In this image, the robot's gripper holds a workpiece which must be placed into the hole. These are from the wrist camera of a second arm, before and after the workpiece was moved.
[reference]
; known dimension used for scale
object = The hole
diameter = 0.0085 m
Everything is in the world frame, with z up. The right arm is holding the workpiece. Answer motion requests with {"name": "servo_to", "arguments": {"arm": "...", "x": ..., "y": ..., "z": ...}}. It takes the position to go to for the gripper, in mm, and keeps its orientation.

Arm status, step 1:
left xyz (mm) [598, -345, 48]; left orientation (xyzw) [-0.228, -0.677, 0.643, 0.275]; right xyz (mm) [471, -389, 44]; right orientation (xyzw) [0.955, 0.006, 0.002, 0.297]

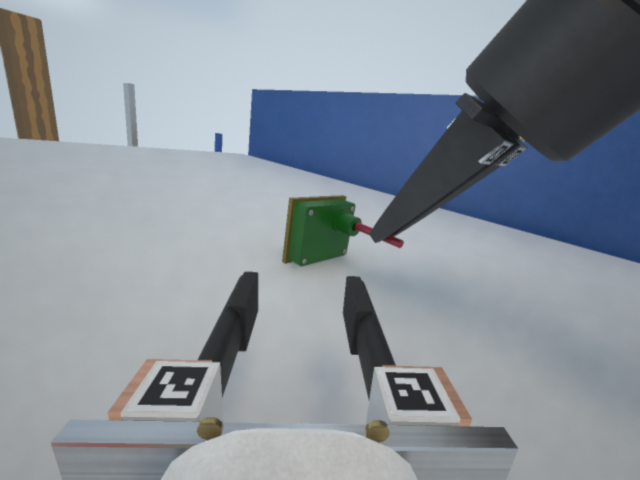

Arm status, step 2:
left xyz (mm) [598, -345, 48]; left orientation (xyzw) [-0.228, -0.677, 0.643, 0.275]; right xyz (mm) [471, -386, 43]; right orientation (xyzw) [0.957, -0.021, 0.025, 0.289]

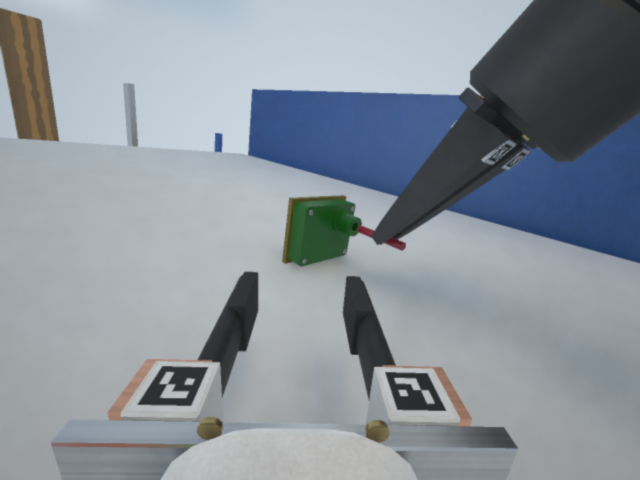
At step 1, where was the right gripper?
[471, -389, 44]
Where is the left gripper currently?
[598, -345, 48]
